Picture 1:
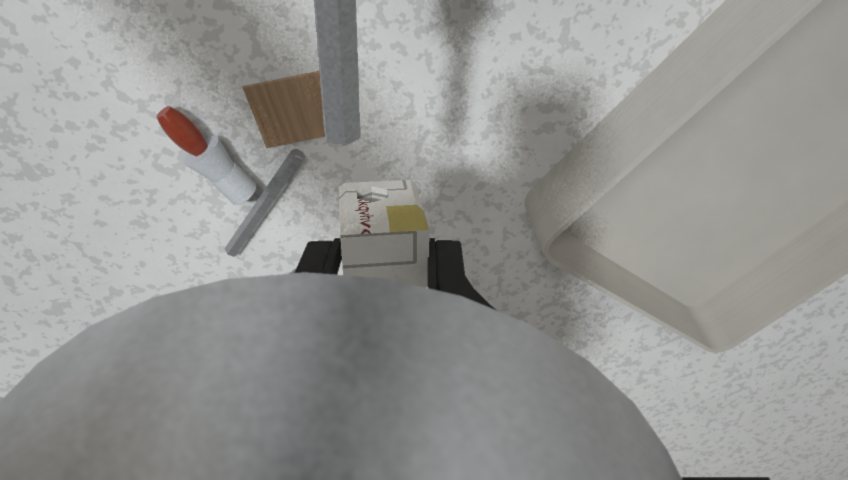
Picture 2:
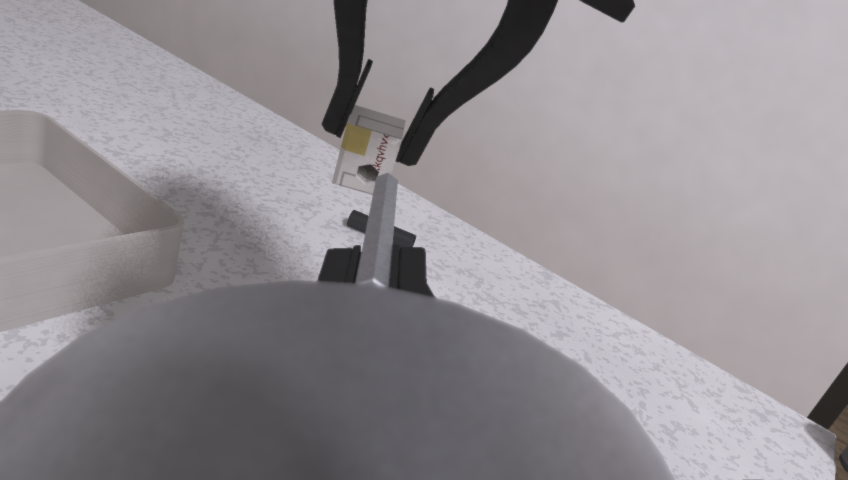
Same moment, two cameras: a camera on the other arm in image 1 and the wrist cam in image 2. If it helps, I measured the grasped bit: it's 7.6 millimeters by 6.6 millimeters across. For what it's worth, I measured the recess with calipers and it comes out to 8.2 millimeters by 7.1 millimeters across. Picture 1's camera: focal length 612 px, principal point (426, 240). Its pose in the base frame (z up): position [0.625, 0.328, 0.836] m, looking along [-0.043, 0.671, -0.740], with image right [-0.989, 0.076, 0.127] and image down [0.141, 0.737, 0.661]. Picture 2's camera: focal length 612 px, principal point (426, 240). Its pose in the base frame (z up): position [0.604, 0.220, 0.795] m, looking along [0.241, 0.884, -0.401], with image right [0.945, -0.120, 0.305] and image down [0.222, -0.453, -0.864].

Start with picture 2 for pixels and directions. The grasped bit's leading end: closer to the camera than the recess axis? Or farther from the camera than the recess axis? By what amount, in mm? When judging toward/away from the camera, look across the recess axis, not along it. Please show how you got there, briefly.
Picture 2: tip at (386, 183), recess at (367, 174)
Picture 1: tip at (342, 136), recess at (372, 194)
Let g be the gap along the axis, d the offset away from picture 2's camera, and s the offset to the right in picture 2
s ≈ 6.4 mm
In picture 2 it looks 1.4 mm out along the axis: 0.52 g + 0.86 d - 0.03 s = 1.4
In picture 1 it looks 11.5 mm out along the axis: 0.9 g + 0.43 d - 0.05 s = 11.5
Solving: g = 17.2 mm, d = -8.6 mm
Final answer: 8.6 mm closer
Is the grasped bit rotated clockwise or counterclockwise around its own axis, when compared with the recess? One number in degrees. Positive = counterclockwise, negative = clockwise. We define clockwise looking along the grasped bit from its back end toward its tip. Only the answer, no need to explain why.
7
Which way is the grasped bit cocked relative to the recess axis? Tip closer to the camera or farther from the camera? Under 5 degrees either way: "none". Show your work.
If it were straight, the grasped bit would be seen about 32° from end-on
It's seen about 18° from end-on
Its back end leans 32 - 18 = 14° closer to the camera, so its tip points farther from the camera
Final answer: farther
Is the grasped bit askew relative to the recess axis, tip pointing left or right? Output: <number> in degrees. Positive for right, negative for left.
-1
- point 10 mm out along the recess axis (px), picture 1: (371, 152)
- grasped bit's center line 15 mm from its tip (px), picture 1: (338, 66)
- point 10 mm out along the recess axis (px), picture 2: (363, 190)
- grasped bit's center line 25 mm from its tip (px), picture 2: (382, 213)
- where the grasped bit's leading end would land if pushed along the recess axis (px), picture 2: (391, 156)
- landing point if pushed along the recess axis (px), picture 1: (347, 213)
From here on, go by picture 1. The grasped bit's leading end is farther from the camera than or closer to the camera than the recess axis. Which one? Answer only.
closer
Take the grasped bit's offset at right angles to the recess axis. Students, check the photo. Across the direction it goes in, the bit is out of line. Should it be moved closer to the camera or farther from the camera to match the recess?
Farther
